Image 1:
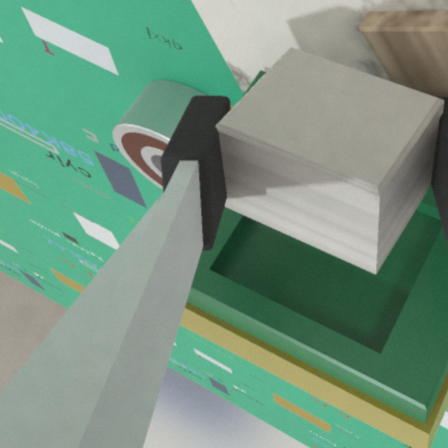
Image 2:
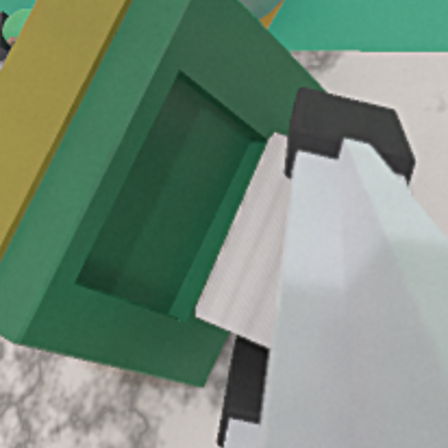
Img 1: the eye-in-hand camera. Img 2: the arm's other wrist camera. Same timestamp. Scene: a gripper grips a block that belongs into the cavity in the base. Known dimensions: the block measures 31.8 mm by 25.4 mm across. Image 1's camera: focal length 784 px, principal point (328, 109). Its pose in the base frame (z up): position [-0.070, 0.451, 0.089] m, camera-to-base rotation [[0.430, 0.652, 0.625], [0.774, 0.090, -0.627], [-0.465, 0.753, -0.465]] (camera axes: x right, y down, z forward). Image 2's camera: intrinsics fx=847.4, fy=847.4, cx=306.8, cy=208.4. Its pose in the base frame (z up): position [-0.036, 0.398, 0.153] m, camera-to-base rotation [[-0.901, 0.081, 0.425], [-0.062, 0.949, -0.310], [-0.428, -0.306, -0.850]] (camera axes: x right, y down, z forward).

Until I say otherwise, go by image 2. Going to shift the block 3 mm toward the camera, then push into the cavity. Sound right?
Not yet. Swing the block's tail end 13.3 degrees toward the camera, pivoting on its leading end. Then make that move, and guide it straight in.
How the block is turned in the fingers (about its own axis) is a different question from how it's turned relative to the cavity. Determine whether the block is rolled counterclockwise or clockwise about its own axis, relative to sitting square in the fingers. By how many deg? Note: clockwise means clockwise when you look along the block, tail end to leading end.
Clockwise, 28.9 degrees
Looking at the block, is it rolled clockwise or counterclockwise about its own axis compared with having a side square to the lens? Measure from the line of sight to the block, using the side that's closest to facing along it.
Clockwise
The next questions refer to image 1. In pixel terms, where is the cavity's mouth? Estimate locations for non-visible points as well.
(329, 241)
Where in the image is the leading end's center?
(331, 195)
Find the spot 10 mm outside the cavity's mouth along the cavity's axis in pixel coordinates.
(325, 219)
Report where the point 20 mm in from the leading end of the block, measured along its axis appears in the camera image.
(330, 120)
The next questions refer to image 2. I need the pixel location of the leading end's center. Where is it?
(254, 238)
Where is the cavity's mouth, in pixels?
(182, 205)
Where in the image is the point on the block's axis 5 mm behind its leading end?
(279, 248)
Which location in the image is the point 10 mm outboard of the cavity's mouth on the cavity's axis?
(224, 223)
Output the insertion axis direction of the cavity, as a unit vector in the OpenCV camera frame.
[-0.80, -0.31, 0.51]
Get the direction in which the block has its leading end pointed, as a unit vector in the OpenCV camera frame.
[-0.89, -0.33, 0.30]
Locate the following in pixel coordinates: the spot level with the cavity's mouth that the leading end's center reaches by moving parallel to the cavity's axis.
(191, 211)
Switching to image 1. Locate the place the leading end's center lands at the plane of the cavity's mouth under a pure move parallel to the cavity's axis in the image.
(337, 229)
